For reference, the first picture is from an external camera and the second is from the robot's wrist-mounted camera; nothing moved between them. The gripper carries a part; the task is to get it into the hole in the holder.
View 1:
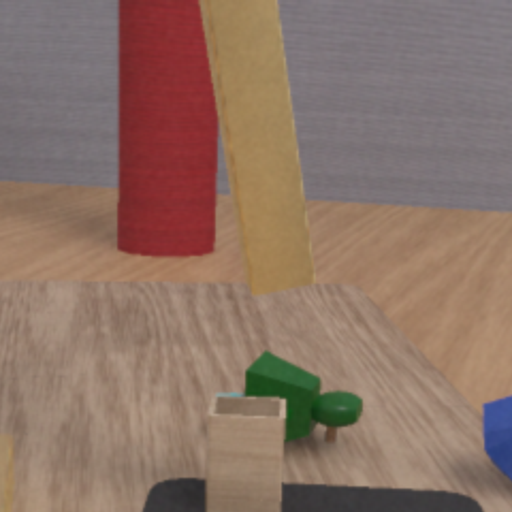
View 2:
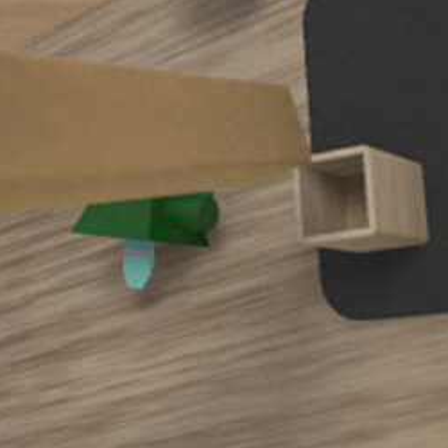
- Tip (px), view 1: (279, 280)
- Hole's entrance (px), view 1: (247, 406)
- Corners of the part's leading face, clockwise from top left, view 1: (244, 278), (305, 265), (317, 283), (253, 296)
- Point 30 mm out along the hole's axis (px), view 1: (252, 285)
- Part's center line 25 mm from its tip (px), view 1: (264, 175)
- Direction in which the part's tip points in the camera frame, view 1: [0.18, 0.88, 0.45]
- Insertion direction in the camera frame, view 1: [-0.02, 0.94, 0.34]
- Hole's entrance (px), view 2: (333, 195)
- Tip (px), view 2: (264, 136)
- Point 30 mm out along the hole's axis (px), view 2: (252, 176)
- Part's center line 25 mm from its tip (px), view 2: (199, 136)
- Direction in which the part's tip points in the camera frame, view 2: [0.39, 0.00, 0.92]
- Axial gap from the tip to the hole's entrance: 32.2 mm
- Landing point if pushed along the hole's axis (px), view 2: (349, 161)
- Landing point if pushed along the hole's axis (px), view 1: (273, 413)
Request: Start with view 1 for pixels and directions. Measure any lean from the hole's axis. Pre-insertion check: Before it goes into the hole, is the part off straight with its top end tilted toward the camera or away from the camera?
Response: Its top end is tilted 8° toward the camera.
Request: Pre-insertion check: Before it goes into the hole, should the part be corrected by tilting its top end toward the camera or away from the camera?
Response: Its top end should be tilted 8° away from the camera.
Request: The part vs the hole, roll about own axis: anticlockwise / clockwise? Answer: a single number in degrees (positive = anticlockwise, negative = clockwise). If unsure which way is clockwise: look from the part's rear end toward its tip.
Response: 10
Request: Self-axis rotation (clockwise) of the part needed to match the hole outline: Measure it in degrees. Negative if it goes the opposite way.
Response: 10
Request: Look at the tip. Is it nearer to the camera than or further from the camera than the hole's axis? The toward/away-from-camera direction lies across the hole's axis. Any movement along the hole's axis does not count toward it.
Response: Nearer
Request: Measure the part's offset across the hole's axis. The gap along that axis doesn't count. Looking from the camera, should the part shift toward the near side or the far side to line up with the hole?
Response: Far side
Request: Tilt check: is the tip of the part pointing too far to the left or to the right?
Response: right
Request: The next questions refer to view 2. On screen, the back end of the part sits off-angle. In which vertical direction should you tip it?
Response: Up
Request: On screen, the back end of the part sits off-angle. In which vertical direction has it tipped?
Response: Down
